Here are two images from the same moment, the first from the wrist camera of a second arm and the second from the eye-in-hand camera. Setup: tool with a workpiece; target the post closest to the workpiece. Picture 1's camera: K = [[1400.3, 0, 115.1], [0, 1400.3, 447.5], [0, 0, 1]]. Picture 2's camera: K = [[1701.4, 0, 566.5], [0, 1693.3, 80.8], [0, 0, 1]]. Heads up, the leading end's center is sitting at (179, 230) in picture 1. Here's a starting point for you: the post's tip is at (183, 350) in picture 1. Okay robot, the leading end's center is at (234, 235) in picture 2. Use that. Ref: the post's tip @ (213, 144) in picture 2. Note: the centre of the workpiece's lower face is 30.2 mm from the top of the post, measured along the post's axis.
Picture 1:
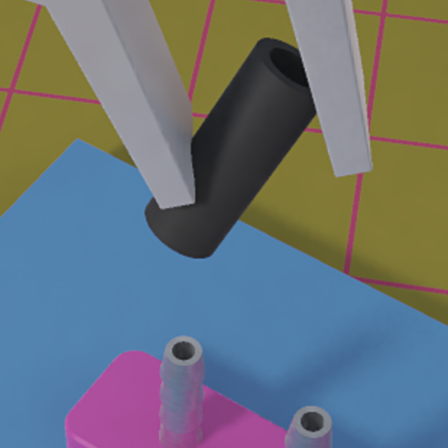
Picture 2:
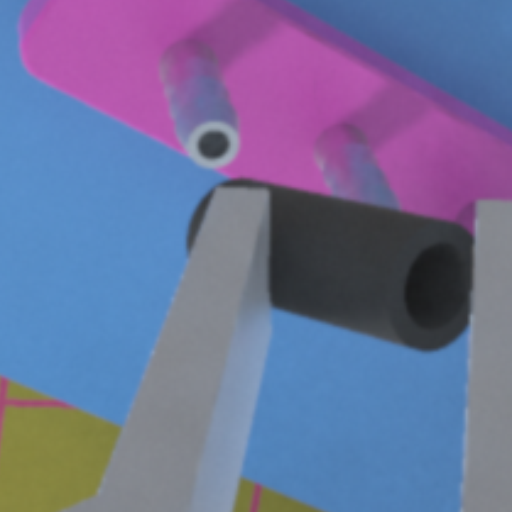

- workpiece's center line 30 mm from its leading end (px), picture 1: (281, 85)
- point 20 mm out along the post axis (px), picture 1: (186, 280)
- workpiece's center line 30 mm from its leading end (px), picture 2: (414, 280)
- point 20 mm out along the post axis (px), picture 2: (234, 211)
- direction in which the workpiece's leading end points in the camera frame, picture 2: [-0.74, -0.09, 0.67]
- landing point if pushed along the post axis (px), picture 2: (202, 131)
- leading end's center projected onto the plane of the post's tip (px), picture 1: (175, 341)
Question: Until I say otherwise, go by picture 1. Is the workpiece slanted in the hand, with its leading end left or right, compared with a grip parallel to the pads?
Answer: left
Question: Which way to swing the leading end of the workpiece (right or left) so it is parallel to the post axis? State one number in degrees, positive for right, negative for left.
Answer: 29
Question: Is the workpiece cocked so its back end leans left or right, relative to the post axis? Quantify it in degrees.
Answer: right, 29°
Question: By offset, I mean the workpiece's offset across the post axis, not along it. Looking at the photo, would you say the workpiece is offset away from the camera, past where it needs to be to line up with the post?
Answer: Yes
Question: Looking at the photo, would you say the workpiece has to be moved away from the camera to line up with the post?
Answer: No
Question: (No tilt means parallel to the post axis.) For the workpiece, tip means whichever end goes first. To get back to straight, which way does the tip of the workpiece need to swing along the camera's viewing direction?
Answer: Away from the camera
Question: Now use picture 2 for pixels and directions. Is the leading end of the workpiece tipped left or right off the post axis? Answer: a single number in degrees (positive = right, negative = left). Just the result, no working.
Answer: -31
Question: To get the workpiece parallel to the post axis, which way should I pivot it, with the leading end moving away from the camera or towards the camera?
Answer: towards
